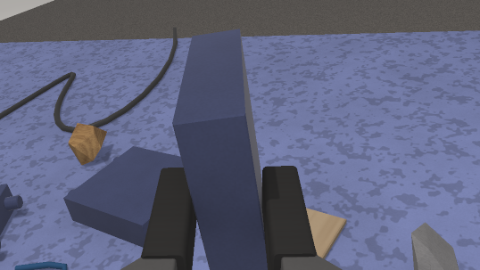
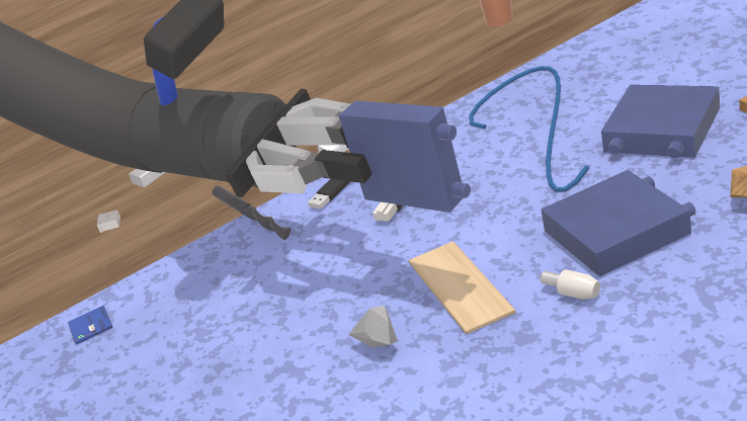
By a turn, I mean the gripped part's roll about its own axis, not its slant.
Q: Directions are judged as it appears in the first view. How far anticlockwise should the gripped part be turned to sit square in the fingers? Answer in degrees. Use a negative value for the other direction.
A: -8
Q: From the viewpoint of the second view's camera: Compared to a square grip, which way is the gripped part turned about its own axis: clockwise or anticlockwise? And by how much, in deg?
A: Clockwise, 8 deg
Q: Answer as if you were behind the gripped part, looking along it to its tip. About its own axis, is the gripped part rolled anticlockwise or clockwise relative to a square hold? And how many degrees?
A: Anticlockwise, 8 deg
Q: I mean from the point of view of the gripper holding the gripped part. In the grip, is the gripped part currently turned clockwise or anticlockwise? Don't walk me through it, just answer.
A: Anticlockwise
